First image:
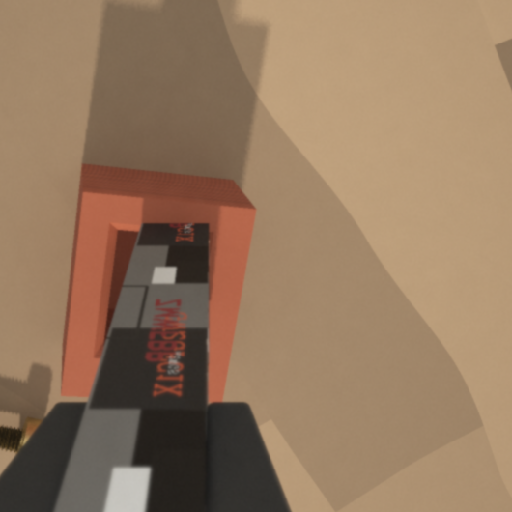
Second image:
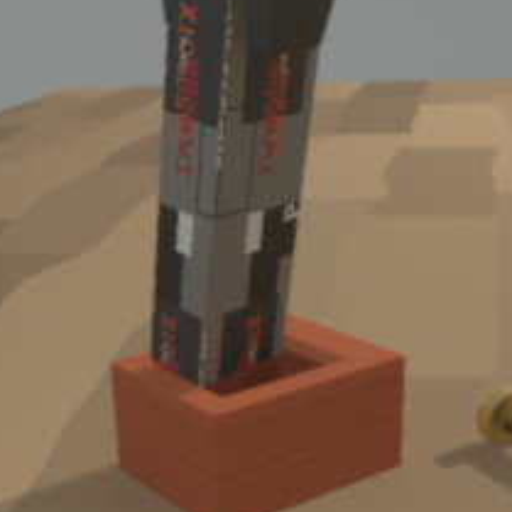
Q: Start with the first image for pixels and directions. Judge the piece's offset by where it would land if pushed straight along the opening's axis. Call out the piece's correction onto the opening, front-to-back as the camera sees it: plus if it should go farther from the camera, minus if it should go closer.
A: +4 mm

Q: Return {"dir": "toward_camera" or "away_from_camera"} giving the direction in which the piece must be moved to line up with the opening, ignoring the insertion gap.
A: {"dir": "away_from_camera"}

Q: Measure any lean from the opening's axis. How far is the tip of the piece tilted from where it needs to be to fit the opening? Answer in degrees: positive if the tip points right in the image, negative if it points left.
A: +9.7°

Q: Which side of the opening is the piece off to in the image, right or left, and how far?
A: Right, 6 mm

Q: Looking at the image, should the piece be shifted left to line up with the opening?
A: Yes

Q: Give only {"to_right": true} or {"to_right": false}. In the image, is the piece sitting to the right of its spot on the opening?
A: {"to_right": true}

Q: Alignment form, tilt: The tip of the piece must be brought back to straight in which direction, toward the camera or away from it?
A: The tip must be brought back 3.2° toward the camera.

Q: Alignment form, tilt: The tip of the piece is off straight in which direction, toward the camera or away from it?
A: The tip is off straight by 3.2° away from the camera.

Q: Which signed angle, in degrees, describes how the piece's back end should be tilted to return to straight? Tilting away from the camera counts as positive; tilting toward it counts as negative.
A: +3.2°

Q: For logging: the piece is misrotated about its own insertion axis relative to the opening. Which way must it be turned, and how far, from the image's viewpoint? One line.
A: clockwise 8.8 degrees

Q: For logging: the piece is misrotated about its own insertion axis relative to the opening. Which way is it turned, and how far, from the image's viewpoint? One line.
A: counterclockwise 8.8 degrees

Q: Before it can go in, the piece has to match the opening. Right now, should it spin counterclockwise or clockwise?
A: clockwise
